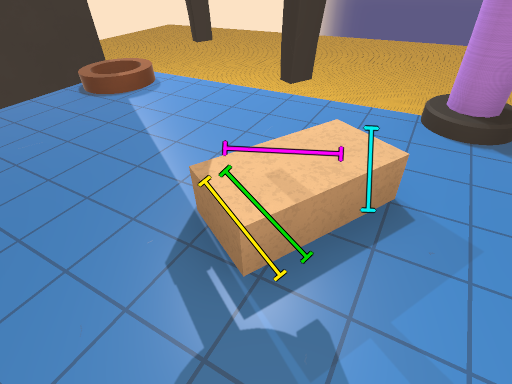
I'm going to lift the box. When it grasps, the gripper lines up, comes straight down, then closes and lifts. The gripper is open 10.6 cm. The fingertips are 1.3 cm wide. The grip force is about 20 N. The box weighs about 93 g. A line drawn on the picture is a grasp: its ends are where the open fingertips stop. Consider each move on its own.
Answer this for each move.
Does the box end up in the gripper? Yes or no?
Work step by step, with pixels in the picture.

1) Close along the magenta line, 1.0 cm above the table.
Open fingertips: [224, 148] and [341, 153]
Way in: a finger hits the box at [346, 126].
Answer: No

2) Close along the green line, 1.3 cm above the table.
Open fingertips: [225, 170] and [306, 257]
Way in: clear.
The fingers overlap it by 2.7 cm from their tips.
Width at the pads: 7.0 cm
Once gripped, the pads press on it head-on.
Weight: about 93 g
Center of mass: [298, 183], 3.3 cm horizontally from the middle of where it's gripped
The pads can hold that.
Answer: Yes

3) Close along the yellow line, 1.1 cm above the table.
Open fingertips: [204, 181] and [280, 275]
Way in: clear.
The fingers overlap it by 2.9 cm from their tips.
Width at the pads: 7.0 cm
Once gripped, the pads press on it head-on.
Weight: about 93 g
Center of mass: [298, 183], 5.2 cm horizontally from the middle of where it's gripped
The pads can hold that.
Answer: Yes
